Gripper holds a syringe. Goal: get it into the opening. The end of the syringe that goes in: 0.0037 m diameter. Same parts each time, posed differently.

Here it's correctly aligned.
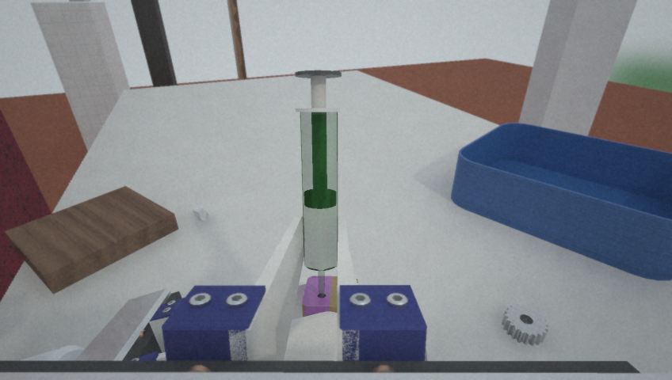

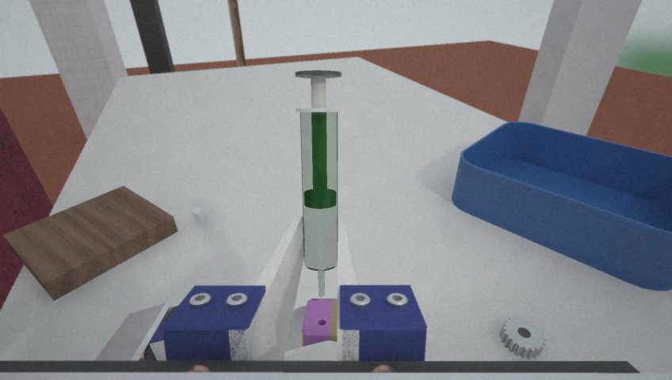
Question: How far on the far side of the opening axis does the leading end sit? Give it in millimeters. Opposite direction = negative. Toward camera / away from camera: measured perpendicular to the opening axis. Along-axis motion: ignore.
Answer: 3.9

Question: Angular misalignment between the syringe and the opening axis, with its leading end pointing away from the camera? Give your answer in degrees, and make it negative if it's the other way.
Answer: -3
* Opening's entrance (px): [321, 322]
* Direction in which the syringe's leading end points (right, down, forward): [0.00, 0.97, 0.23]

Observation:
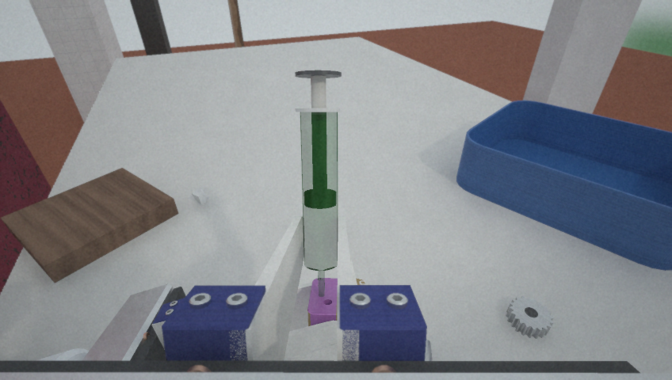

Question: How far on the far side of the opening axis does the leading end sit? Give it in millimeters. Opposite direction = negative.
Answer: 5.1

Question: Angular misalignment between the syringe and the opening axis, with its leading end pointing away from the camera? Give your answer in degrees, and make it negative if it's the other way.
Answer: -5
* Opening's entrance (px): [327, 302]
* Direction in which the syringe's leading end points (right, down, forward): [0.00, 0.97, 0.23]

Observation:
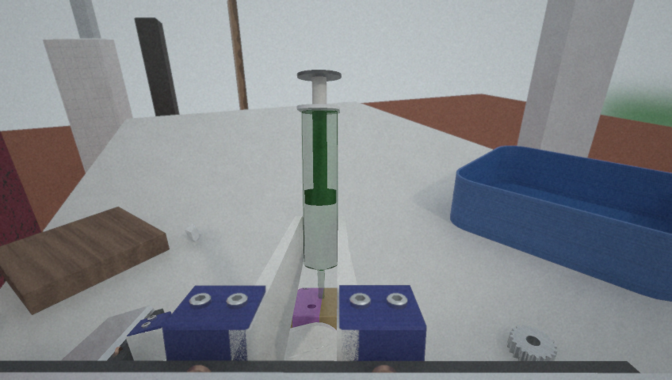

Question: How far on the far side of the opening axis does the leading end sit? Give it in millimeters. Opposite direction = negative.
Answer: 8.6

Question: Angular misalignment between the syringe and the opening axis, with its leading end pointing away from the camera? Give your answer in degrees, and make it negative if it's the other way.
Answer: 0
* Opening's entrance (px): [311, 306]
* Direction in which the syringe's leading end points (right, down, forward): [0.00, 0.99, 0.14]

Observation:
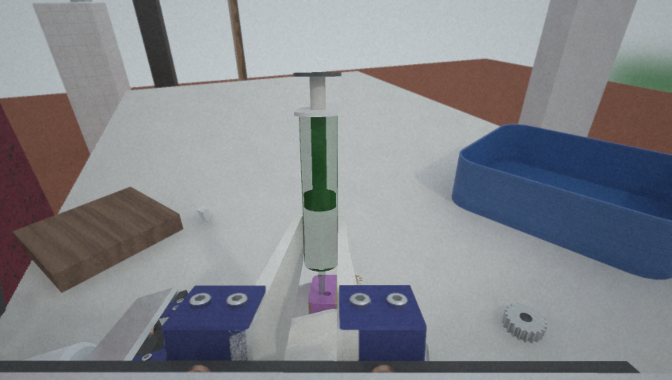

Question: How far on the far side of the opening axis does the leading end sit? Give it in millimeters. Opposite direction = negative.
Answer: -2.5

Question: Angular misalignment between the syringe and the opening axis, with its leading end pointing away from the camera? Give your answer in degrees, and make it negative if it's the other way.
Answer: 4
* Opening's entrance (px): [327, 293]
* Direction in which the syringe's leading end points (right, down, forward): [0.01, 0.95, 0.31]

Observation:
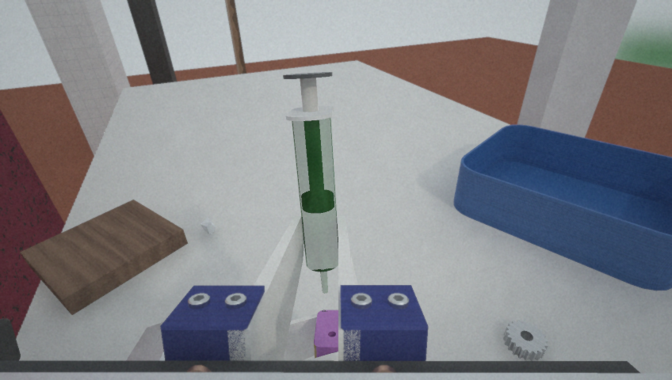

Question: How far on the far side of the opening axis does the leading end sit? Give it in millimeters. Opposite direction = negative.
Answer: 1.6

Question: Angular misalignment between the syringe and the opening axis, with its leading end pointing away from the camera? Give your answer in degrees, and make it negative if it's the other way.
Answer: 4
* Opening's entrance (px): [332, 334]
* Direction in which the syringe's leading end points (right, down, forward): [0.06, 0.94, 0.35]
